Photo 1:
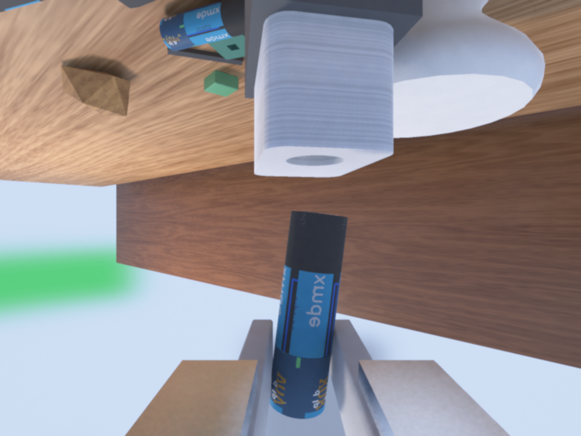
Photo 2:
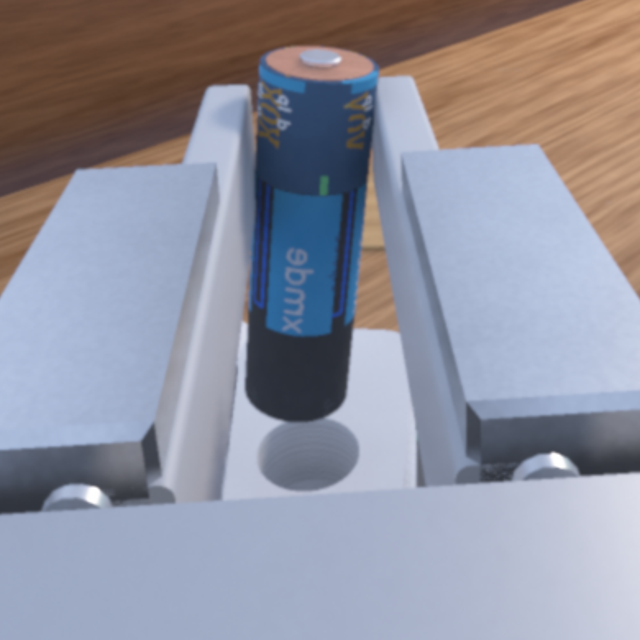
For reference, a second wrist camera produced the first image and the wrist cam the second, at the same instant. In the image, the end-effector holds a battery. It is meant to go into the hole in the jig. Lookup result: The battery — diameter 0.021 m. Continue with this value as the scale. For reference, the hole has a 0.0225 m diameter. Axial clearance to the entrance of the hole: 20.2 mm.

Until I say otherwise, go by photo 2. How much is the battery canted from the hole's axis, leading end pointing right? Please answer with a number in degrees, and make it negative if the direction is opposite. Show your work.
Leading end at (296, 388)
50 mm back along its center line: (312, 166)
If it were straight, that would be at (279, 165)
The difference has a component of 33.2 px right
At about 5.45 px/mm, that's 33.2 / 5.45 = 6.1 mm
Its tail end leans asin(6.1 / 50) = 7° that way, so its leading end points left
=> -7
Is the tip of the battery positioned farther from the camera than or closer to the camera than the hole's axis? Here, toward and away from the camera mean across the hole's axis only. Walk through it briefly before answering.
Photo 2: leading end at (296, 388), hole at (308, 452)
Photo 1: leading end at (319, 213), hole at (315, 161)
Let g be the gap along the axis, d the offset away from photo 2's camera, and s the offset to the right in photo 2
s ≈ -1.5 mm
In photo 2 it looks 12.2 mm out along the axis: 0.74 g + 0.67 d = 12.2
In photo 1 it looks 19.2 mm out along the axis: 0.98 g + 0.18 d = 19.2
Solving: g = 20.4 mm, d = -4.3 mm
=> closer
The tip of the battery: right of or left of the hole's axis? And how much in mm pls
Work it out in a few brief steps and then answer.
Leading end at (296, 388), hole at (308, 452)
Gap along the axis ≈ 20.2 mm
Pushed straight in, it lands at (301, 466)
Its miss has a component of 7.2 px left
Scale that way ≈ 4.67 px/mm
Offset = 7.2 / 4.67 = 1.5 mm
=> left, 1.5 mm
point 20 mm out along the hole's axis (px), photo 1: (315, 213)
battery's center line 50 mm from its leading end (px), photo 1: (302, 347)
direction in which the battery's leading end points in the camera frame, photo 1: [0.12, -0.99, 0.00]
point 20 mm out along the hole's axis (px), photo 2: (302, 376)
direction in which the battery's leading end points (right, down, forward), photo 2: [-0.08, 0.93, 0.35]
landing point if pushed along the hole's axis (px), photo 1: (319, 159)
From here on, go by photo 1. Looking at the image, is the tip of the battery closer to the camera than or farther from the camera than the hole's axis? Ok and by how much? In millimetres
closer, 4.1 mm
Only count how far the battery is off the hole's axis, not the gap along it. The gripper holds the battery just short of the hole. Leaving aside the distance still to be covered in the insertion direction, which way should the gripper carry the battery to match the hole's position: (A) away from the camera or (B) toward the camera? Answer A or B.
A
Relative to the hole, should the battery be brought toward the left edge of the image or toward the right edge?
It should be brought toward the left edge.
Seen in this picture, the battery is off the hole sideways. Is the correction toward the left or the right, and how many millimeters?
Toward the left, 1.7 mm
